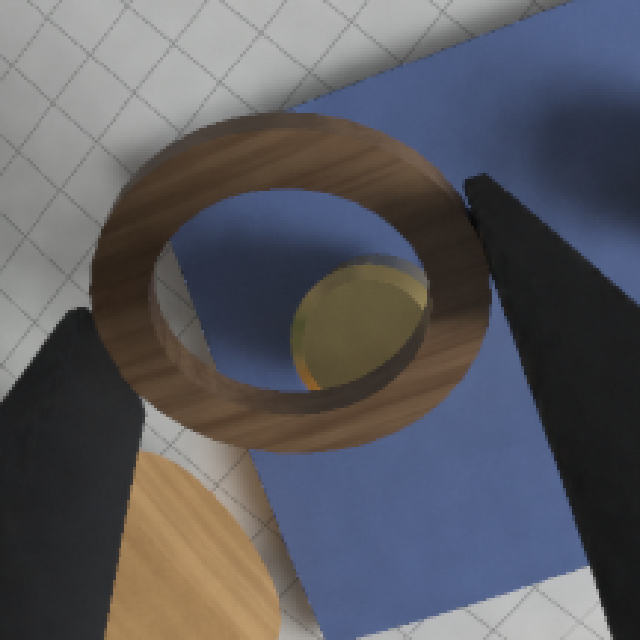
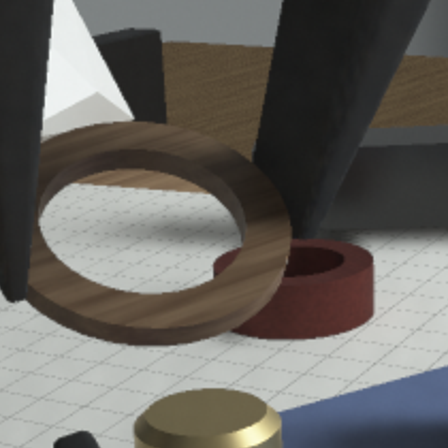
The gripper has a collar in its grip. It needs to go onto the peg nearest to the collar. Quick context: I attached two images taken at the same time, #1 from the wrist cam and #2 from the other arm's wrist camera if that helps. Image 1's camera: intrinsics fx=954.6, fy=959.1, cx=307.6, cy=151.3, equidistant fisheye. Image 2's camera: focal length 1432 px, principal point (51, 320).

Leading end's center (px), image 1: (290, 289)
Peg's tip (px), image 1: (367, 344)
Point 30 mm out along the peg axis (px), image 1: (346, 391)
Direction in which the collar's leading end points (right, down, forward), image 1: [0.02, -0.47, 0.88]
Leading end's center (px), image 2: (139, 237)
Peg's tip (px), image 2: (205, 411)
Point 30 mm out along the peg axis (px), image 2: (193, 223)
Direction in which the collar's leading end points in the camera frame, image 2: [-0.05, 0.67, 0.74]
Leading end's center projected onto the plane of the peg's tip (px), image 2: (151, 390)
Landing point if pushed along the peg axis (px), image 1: (318, 268)

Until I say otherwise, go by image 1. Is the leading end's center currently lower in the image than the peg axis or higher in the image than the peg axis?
Higher

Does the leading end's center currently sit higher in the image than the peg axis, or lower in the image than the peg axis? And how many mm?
10.9 mm higher

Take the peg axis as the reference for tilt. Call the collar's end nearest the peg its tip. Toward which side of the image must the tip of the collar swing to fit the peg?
Right

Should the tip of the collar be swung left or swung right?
It should be swung right.

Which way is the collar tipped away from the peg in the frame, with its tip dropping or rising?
rising

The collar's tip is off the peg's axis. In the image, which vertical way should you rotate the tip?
Down

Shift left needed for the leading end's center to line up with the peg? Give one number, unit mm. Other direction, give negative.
-7.0

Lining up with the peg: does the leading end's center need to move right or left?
Right

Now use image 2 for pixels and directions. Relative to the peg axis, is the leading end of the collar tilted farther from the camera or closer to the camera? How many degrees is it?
28.6° farther

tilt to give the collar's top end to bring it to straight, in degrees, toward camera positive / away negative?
-28.6°
